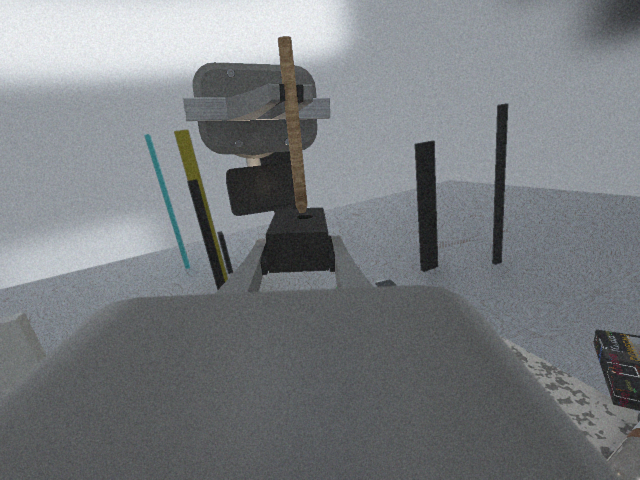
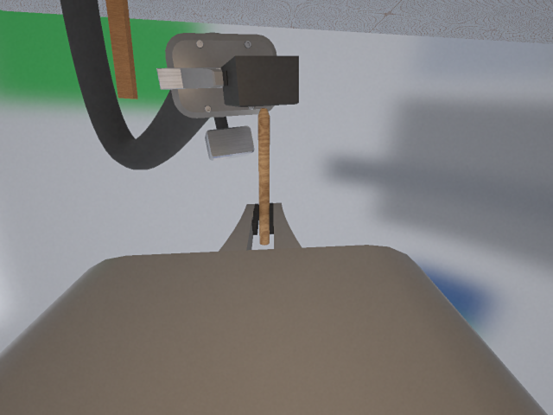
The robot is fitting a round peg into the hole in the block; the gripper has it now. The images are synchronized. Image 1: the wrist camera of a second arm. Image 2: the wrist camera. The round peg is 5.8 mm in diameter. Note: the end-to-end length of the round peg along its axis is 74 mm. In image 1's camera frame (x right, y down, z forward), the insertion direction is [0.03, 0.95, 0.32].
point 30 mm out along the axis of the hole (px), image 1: [301, 152]
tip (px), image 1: [302, 212]
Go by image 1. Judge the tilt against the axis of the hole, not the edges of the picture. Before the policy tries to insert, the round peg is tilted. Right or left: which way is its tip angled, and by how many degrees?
Right, 3 degrees
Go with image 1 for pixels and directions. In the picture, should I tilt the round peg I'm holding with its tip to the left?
Yes
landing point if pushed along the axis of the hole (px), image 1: [302, 215]
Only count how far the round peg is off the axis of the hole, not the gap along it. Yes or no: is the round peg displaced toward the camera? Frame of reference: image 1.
No
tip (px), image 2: [263, 108]
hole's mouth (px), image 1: [304, 216]
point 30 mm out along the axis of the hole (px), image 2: [267, 165]
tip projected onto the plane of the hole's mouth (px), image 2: [263, 104]
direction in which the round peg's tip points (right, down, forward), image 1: [0.08, 0.94, 0.34]
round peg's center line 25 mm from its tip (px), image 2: [264, 160]
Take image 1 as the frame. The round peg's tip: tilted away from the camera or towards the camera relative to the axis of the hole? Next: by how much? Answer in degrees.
1° away
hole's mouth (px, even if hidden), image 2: [264, 104]
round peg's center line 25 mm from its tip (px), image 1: [297, 160]
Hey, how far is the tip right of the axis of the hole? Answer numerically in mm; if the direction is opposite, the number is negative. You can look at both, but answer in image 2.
-0.2
